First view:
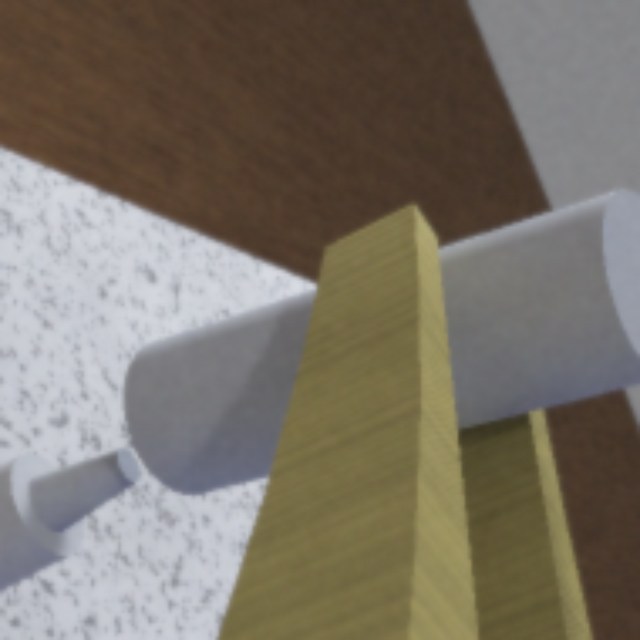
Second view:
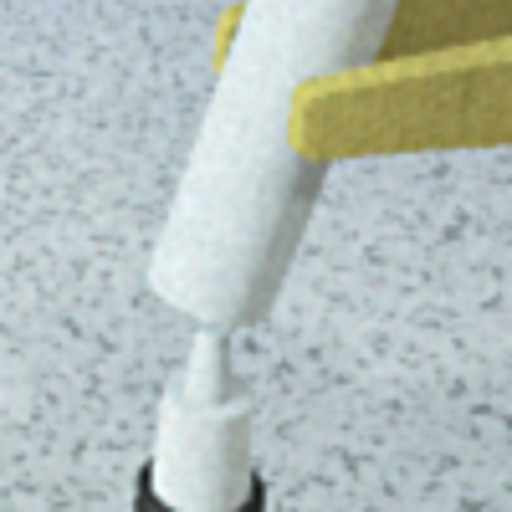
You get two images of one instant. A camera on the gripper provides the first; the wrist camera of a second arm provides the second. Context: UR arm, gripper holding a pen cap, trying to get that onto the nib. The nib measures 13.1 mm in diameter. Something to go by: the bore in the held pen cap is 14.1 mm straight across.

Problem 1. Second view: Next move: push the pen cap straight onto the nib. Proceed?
Not yet. Swing the pen cap's tail end 14.5° to the left and 7.6° toward the viewer, pivoting on its leading end. Shift the pen cap 1.2 mm to the right and 2.1 mm away from the viewer. Then guide it straight on.
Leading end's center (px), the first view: (177, 417)
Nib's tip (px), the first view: (129, 465)
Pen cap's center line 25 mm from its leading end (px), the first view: (375, 361)
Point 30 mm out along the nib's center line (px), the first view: (376, 345)
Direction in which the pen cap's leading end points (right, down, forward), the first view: [-0.84, 0.20, 0.51]
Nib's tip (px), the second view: (214, 327)
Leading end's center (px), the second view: (208, 293)
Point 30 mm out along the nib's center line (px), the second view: (231, 132)
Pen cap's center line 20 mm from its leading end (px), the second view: (260, 160)
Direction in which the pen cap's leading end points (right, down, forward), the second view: [-0.24, 0.88, 0.41]
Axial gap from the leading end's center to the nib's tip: 6.8 mm
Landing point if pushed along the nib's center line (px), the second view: (204, 336)
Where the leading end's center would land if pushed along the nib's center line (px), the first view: (124, 444)
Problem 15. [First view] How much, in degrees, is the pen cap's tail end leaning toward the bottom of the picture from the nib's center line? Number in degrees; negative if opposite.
7.9
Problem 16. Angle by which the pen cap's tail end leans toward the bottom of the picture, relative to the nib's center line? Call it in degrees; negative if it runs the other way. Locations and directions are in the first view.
7.9
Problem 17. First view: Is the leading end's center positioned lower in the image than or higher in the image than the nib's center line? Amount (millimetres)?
2.2 mm higher
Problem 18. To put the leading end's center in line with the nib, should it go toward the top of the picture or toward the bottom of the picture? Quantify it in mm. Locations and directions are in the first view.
2.2 mm down
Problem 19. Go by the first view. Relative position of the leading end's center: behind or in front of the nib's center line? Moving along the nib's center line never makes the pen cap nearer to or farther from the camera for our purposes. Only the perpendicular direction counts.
Behind
